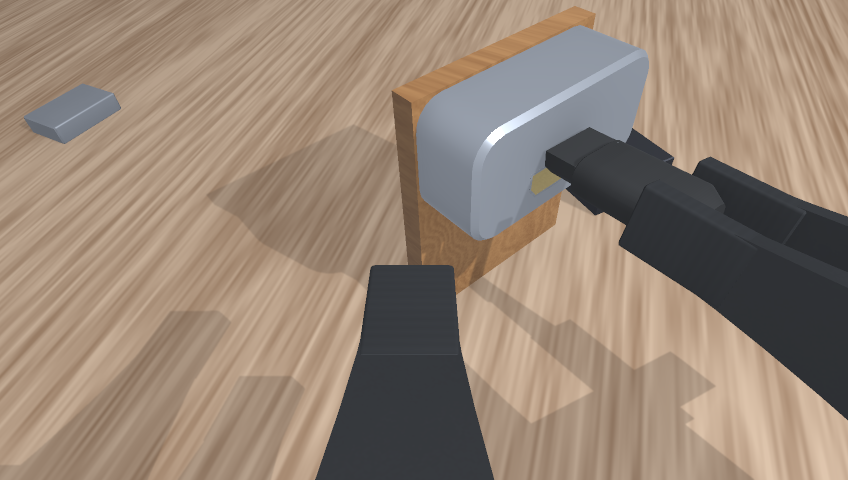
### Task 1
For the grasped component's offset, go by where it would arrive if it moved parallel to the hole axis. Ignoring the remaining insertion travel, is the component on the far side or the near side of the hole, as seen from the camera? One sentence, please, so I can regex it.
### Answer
It is on the near side.
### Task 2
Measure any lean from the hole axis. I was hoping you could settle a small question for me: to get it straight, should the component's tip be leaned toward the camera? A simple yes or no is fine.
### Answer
Yes
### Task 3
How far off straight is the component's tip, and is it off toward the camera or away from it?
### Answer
6°, away from the camera
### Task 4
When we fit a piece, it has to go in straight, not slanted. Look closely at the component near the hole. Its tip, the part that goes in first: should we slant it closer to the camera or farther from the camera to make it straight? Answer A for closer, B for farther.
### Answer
A
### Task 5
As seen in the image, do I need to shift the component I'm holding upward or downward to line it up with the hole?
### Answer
downward
